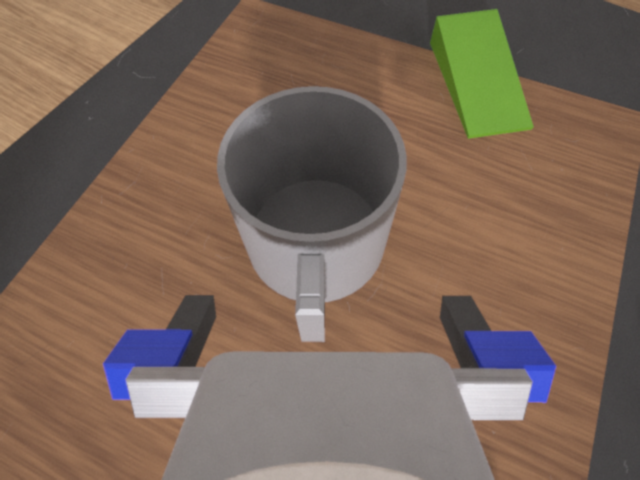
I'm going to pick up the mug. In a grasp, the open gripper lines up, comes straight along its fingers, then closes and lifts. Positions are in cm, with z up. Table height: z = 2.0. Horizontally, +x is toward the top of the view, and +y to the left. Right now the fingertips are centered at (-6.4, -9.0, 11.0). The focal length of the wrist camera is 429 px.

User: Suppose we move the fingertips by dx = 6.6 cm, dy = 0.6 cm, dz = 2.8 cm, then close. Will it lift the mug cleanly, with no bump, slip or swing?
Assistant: No.
